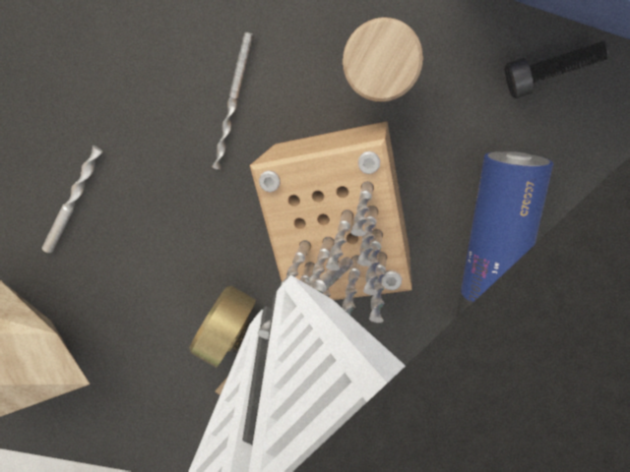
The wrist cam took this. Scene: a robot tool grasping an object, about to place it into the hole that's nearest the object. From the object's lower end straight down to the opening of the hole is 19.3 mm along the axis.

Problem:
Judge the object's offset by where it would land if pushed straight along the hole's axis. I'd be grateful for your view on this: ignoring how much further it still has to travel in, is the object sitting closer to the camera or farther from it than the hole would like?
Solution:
closer
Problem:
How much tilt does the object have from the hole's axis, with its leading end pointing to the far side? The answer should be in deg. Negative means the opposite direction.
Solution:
+6
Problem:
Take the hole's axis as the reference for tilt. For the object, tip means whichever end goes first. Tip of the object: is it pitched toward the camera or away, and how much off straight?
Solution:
Away, 6°
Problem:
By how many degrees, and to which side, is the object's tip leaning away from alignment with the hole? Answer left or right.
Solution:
14 degrees, right
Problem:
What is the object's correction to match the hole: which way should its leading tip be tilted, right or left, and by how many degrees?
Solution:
Left, 14 degrees
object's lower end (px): (347, 262)
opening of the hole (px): (352, 238)
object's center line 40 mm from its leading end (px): (287, 315)
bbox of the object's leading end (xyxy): [341, 256, 353, 268]
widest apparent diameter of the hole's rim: 13 px
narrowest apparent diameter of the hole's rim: 12 px
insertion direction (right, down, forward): [0.15, -0.37, 0.92]
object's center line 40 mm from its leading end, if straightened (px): (329, 346)
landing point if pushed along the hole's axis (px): (353, 236)
